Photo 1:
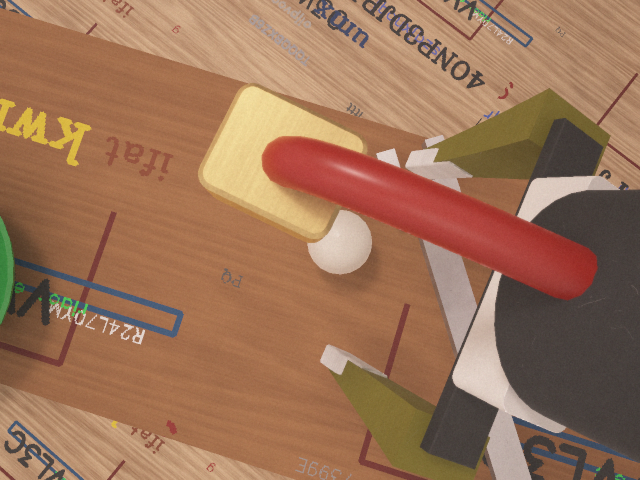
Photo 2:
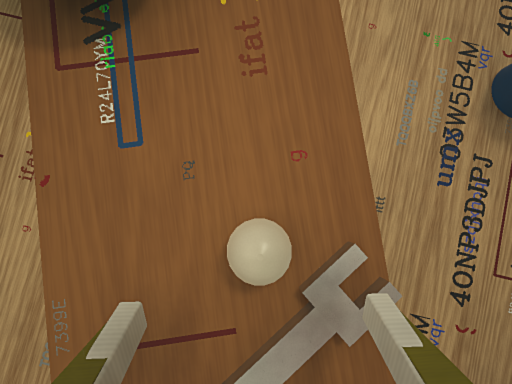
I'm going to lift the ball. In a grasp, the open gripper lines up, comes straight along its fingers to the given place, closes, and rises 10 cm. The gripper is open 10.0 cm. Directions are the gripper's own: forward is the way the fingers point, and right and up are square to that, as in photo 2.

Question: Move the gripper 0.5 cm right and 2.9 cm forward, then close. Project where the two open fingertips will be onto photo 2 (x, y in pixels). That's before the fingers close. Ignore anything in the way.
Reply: [175, 270] and [350, 264]

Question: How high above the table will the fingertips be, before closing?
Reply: 1.8 cm

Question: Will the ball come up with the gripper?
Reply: Yes.

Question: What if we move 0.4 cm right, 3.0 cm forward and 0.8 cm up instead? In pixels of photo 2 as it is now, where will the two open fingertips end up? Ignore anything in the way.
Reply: [172, 259] and [350, 253]

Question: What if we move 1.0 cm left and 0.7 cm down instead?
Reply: [125, 326] and [339, 319]

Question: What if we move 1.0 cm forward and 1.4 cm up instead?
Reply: [148, 274] and [358, 267]
